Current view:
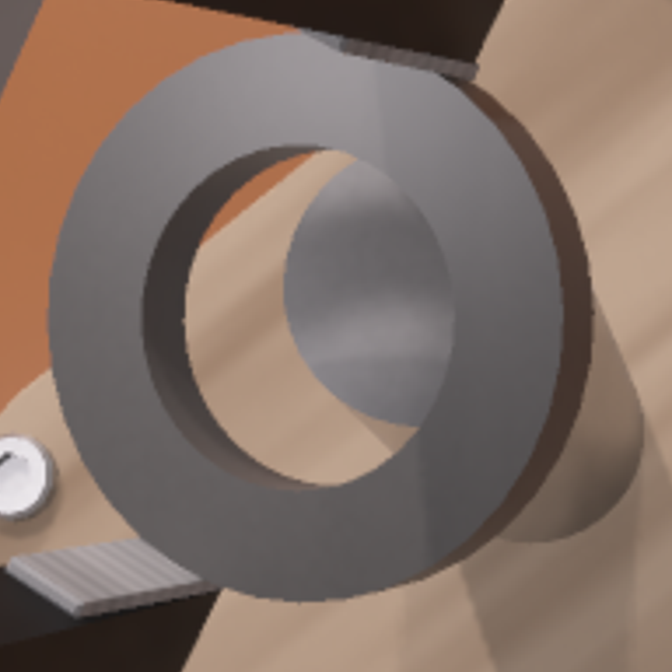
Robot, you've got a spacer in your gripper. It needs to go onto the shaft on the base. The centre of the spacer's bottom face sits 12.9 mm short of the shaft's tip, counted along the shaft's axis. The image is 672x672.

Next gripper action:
Swing the spacer's tail end 14° right and 11° up in the image, pivoting on its lower end. Shift the spacer 3 mm right and 5 mm up in the image. Then push it straight on.
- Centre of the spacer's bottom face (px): [333, 317]
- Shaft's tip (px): [428, 281]
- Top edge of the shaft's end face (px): [426, 138]
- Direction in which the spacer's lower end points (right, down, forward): [0.44, 0.00, 0.90]
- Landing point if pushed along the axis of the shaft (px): [375, 365]
